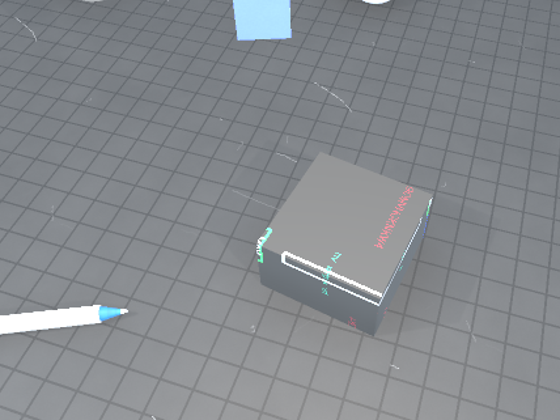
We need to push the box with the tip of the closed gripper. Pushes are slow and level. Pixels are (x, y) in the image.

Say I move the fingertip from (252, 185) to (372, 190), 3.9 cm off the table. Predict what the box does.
It slides, and turns clockwise by about 45° (seen from above).
